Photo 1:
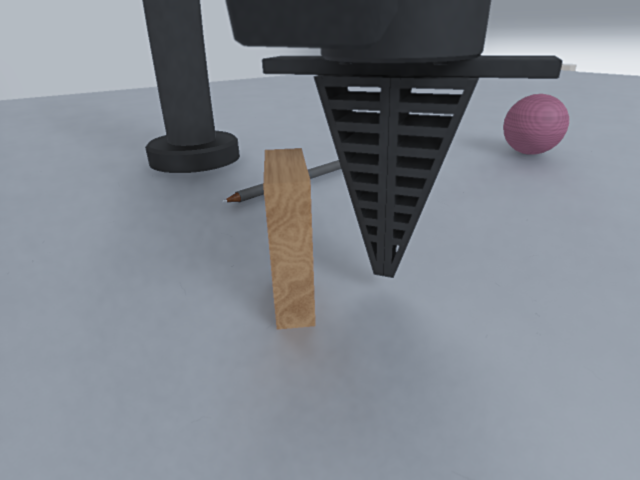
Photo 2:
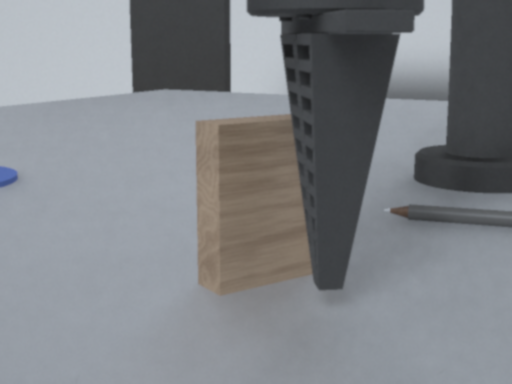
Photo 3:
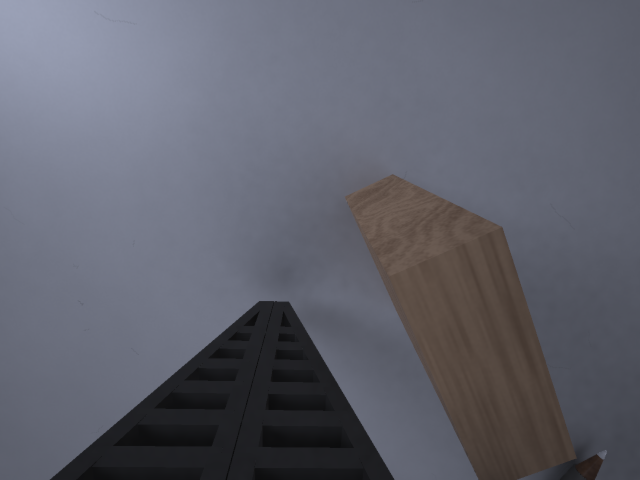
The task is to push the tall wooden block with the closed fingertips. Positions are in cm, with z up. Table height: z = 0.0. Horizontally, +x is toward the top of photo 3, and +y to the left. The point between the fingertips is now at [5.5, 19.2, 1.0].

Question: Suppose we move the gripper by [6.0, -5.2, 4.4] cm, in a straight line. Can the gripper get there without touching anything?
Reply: No.

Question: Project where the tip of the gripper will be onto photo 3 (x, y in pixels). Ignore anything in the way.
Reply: [551, 114]

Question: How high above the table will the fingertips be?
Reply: 5.4 cm

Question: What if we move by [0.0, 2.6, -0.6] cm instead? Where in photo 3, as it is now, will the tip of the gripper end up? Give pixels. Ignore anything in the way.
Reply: [198, 306]
